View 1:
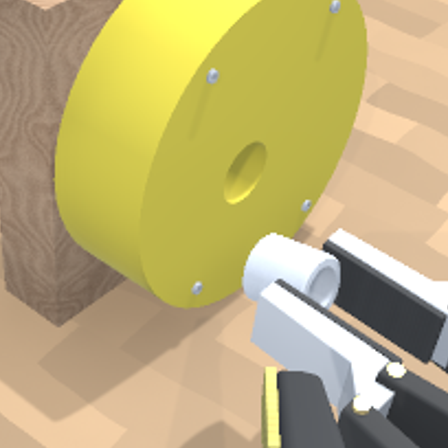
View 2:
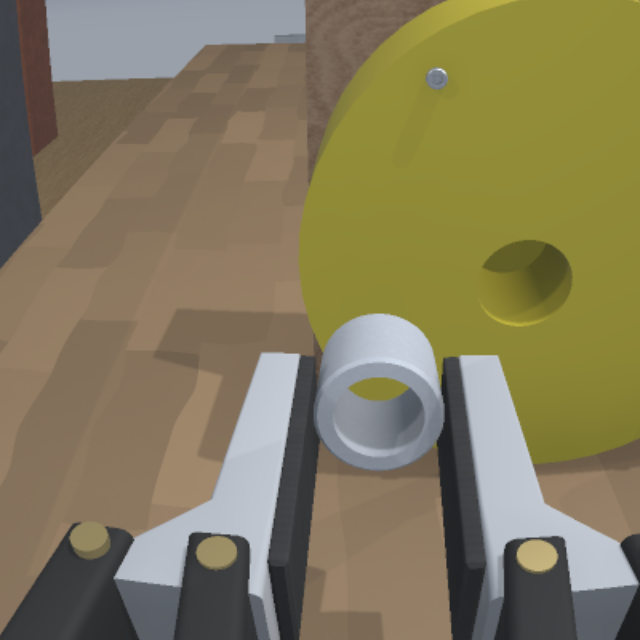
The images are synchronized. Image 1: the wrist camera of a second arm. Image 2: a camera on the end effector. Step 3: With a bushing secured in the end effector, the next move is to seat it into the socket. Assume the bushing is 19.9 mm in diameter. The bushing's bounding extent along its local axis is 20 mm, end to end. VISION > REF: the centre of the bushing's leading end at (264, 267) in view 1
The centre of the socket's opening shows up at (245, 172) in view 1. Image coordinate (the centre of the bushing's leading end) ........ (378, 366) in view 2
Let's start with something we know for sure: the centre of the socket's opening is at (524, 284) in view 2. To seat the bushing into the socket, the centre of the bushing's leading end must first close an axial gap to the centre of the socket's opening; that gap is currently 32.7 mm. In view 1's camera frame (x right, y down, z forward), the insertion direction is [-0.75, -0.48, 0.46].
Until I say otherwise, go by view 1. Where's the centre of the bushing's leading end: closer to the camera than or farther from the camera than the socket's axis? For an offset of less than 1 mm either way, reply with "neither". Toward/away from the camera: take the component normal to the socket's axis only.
closer
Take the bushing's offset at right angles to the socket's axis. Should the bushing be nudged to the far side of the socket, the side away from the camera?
Yes
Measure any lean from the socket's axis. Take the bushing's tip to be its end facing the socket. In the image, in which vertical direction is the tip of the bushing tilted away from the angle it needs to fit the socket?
Down
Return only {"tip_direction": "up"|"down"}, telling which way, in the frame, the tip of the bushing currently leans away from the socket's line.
{"tip_direction": "down"}
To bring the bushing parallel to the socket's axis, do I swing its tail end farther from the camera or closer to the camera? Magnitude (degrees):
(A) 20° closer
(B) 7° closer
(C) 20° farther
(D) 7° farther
D
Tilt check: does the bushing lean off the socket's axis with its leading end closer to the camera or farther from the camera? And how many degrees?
farther, 7°
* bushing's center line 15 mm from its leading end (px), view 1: (307, 284)
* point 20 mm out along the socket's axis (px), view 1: (295, 200)
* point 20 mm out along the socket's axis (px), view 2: (542, 332)
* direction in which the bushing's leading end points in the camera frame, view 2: [0.00, -0.13, 0.99]
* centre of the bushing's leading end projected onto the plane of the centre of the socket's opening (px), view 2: (379, 280)
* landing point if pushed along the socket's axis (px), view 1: (178, 215)
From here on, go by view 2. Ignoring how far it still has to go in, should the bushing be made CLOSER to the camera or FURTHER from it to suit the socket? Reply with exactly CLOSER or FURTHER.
FURTHER
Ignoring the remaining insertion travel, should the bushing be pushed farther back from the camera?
Yes.
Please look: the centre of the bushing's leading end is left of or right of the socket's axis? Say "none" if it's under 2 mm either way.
left
